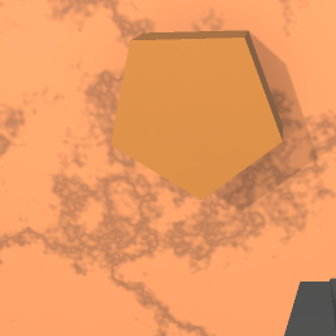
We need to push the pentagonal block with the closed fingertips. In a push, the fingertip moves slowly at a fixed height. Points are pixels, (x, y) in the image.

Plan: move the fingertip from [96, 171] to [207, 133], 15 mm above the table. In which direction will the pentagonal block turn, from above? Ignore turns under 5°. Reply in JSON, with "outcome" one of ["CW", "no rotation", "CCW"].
{"outcome": "CCW"}
